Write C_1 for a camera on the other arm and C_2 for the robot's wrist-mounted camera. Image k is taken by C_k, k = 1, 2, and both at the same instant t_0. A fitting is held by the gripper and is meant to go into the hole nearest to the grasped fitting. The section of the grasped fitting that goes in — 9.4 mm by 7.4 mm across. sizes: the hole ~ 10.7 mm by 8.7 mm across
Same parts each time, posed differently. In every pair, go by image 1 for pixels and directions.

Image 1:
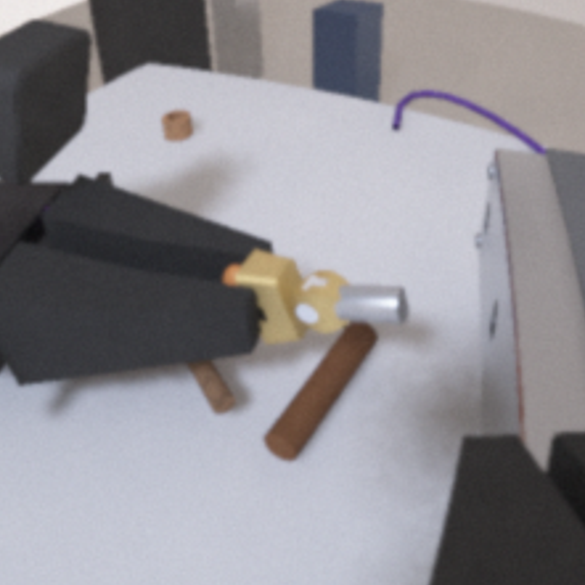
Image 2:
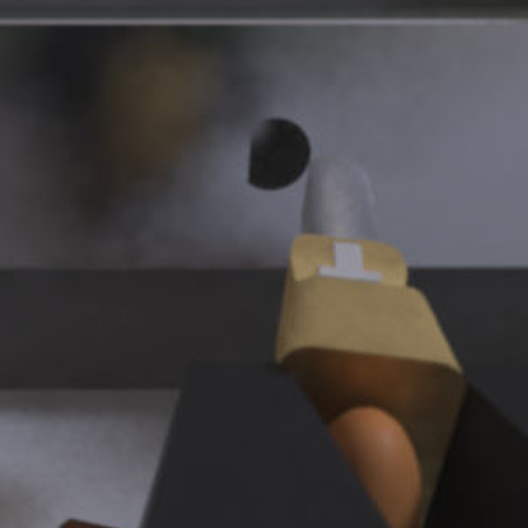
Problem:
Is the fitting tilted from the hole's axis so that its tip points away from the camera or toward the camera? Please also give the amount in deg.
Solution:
toward, 20.8°
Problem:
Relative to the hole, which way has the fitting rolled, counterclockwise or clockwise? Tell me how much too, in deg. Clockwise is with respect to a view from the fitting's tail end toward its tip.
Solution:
0.0°
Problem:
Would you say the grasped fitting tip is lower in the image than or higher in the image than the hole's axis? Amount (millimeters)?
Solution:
higher, 1 mm
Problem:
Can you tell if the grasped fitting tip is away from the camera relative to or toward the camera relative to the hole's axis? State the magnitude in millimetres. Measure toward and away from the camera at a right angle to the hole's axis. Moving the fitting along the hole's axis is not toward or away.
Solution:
toward, 2 mm
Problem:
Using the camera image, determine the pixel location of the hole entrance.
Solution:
(493, 319)
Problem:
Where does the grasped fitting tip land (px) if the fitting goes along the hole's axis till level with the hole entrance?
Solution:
(495, 315)
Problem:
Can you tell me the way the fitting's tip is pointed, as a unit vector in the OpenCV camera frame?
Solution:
[0.89, 0.06, -0.46]

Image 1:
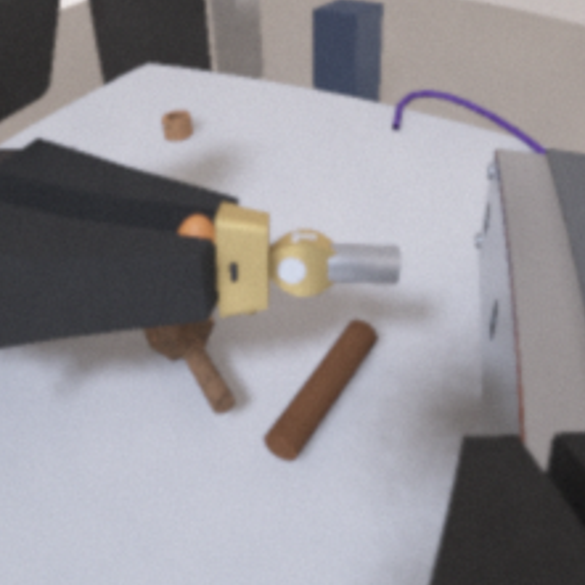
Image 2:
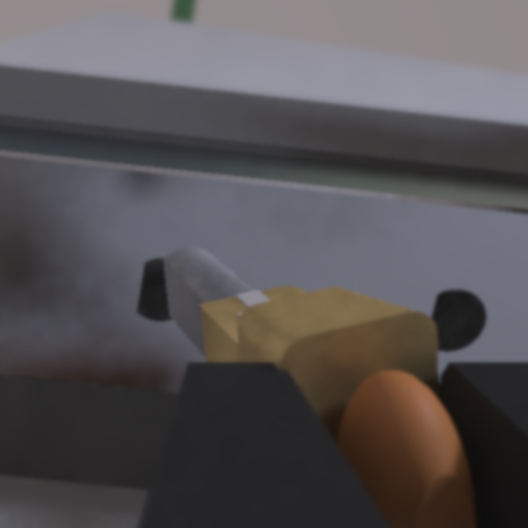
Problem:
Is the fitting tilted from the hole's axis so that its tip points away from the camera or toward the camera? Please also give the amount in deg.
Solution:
away, 10.2°
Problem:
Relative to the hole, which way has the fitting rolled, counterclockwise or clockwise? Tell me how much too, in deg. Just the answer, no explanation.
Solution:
counterclockwise, 15.0°
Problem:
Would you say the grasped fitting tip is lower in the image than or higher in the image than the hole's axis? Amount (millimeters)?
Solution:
higher, 11 mm
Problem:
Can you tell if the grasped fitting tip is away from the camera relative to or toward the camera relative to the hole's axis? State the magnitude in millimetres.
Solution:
toward, 6 mm
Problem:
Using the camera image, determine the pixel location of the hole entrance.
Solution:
(493, 319)
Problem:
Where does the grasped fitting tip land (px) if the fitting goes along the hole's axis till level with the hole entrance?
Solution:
(501, 277)
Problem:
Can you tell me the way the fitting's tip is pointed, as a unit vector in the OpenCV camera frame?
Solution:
[1.00, 0.02, 0.06]

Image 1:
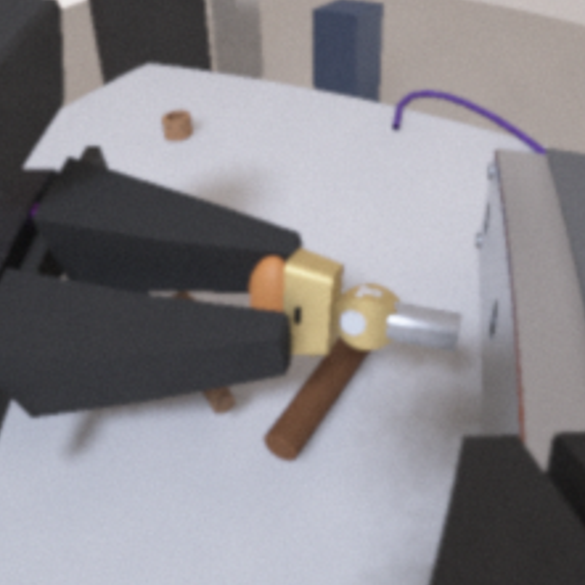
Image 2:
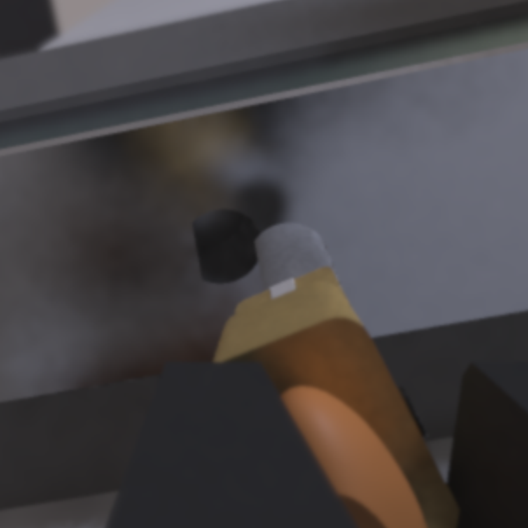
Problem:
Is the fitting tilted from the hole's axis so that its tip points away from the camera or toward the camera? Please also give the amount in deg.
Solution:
toward, 5.2°
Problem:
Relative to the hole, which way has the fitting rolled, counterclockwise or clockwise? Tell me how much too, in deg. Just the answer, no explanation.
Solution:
counterclockwise, 17.2°
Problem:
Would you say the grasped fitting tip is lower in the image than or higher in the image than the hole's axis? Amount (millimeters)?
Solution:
lower, 4 mm
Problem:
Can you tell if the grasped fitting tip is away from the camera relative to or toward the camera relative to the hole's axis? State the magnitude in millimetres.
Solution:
toward, 6 mm
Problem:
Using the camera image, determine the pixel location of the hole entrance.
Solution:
(493, 319)
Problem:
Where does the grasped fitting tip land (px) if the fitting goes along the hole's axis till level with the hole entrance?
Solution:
(494, 337)
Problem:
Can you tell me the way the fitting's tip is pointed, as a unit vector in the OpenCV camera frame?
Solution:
[0.96, 0.19, -0.20]

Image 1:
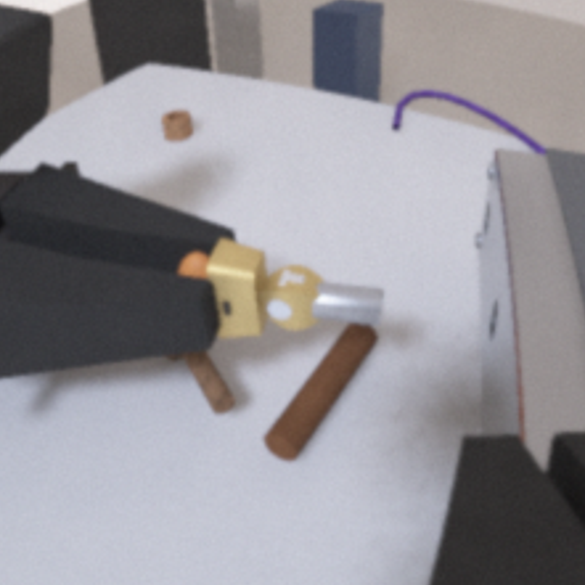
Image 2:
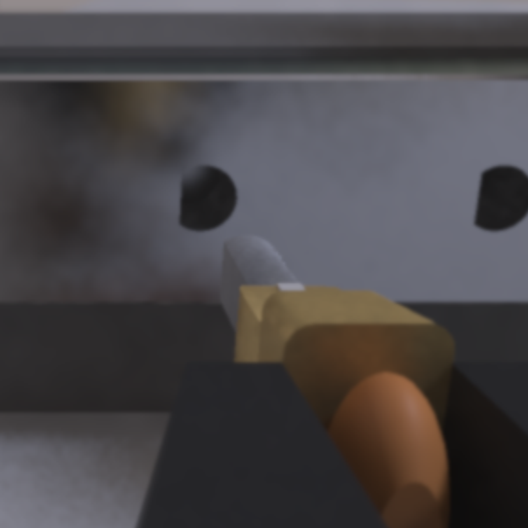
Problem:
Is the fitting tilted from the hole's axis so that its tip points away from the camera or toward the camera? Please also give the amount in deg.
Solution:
0.0°
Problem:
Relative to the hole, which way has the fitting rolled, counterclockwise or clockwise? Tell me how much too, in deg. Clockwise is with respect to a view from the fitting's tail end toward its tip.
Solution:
0.0°
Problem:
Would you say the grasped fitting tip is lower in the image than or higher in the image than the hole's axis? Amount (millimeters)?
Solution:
0 mm
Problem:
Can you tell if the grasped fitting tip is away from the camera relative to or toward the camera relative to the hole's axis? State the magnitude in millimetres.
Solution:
0 mm
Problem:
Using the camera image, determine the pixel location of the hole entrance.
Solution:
(493, 319)
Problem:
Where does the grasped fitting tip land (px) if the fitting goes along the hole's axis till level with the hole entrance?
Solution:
(493, 319)
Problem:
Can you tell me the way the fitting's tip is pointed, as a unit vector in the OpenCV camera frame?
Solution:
[0.99, 0.11, -0.12]

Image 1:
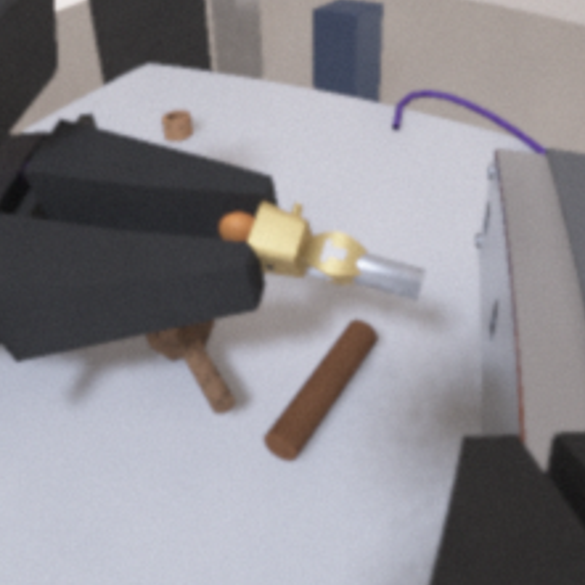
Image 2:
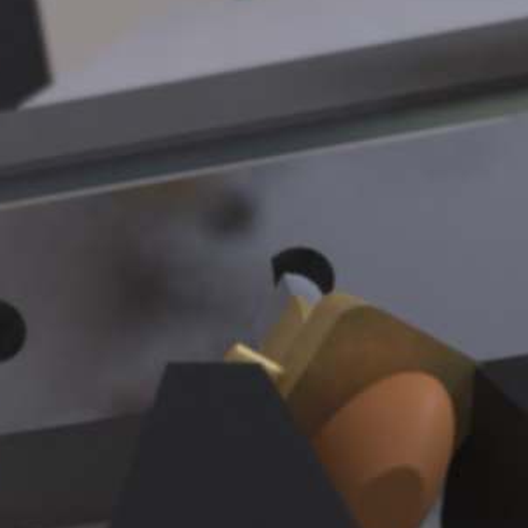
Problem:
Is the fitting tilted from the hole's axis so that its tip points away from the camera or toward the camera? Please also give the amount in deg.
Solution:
0.0°
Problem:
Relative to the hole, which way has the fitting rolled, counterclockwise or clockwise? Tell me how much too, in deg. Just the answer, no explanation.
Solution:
clockwise, 37.8°
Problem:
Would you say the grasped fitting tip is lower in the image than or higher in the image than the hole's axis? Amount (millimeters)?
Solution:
higher, 7 mm
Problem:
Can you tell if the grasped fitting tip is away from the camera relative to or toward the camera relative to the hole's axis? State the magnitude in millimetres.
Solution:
away, 1 mm
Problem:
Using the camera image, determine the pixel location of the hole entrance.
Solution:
(493, 319)
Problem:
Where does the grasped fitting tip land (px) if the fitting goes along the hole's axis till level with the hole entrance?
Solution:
(496, 291)
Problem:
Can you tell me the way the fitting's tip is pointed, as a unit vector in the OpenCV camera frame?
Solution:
[0.96, 0.27, -0.10]
